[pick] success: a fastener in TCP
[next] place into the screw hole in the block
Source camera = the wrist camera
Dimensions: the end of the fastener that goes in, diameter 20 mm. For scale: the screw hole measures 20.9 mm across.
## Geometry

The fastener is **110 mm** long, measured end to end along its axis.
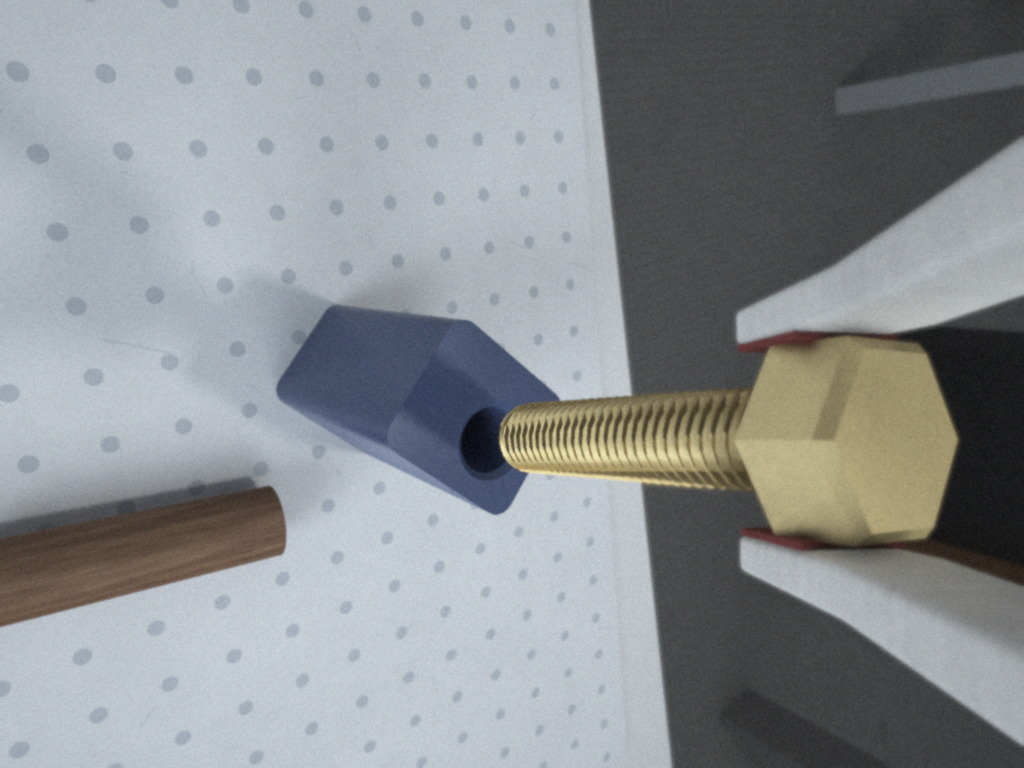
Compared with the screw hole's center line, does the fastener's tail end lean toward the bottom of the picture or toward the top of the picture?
up
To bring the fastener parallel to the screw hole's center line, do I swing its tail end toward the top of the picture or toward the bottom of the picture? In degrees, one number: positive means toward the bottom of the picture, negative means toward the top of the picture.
+8
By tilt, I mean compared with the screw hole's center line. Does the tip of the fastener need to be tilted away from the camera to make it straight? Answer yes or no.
no
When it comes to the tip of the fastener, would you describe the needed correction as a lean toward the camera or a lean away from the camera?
Toward
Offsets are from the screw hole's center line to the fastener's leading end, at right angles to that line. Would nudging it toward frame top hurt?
Yes
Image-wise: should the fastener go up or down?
Down
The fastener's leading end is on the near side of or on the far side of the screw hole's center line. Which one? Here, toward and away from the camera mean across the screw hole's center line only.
near side
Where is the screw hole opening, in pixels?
(492, 441)
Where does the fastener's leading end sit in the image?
(527, 437)
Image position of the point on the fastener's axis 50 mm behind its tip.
(641, 438)
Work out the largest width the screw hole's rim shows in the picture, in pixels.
68 px
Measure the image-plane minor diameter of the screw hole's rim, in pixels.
53 px
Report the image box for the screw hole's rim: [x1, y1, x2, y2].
[464, 408, 519, 474]
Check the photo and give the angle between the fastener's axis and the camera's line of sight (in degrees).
31 degrees
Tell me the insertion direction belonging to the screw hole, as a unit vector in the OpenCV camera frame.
[-0.61, -0.14, 0.78]
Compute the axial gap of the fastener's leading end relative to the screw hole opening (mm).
18.4 mm
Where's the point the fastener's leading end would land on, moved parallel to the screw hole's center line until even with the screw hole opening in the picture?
(490, 425)
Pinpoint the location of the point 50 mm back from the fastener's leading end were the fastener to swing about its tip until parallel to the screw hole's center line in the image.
(661, 479)
